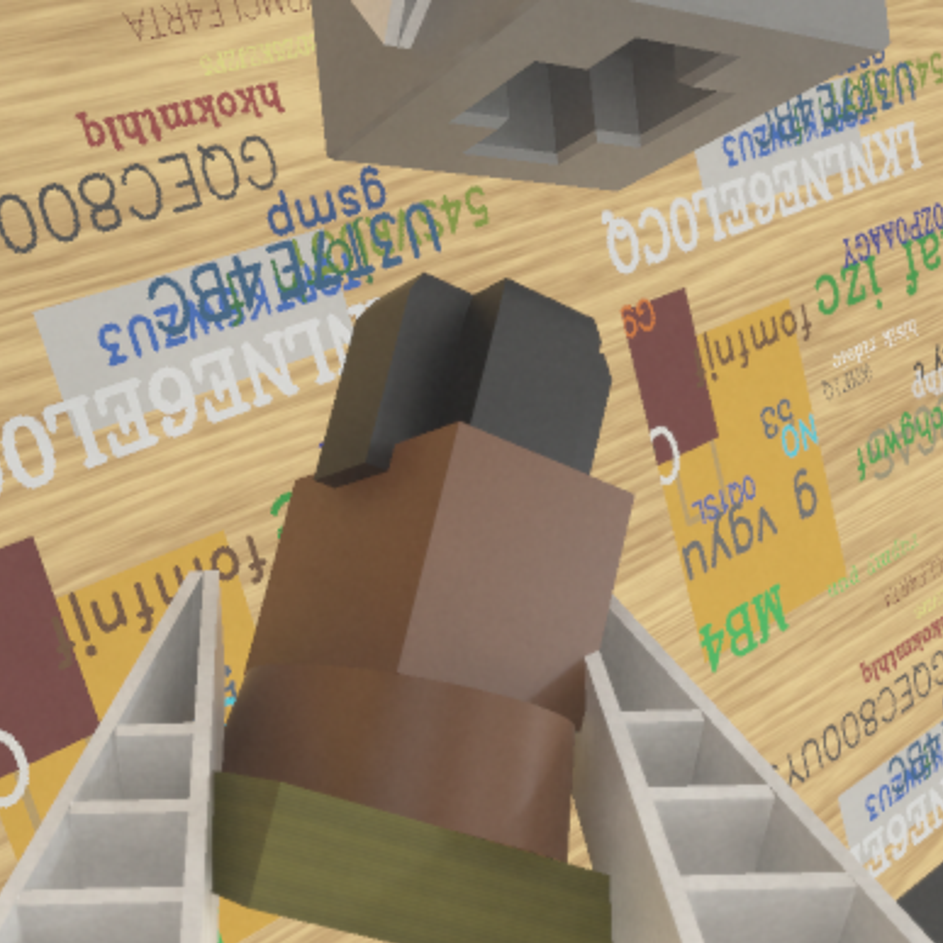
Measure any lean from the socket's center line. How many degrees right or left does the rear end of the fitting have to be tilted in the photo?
18.0° right.
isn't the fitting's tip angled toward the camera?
no
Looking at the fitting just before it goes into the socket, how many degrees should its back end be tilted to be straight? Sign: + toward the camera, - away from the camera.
-11.7°
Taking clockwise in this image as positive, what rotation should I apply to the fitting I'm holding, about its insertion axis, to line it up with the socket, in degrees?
+4.9°
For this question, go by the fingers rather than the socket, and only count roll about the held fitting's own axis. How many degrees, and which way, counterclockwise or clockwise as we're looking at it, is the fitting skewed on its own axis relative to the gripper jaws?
24.8 degrees clockwise
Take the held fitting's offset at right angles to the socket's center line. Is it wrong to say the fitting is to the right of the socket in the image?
Yes
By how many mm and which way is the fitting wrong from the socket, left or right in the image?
13.9 mm left
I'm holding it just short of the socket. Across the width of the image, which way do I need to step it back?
To the right.
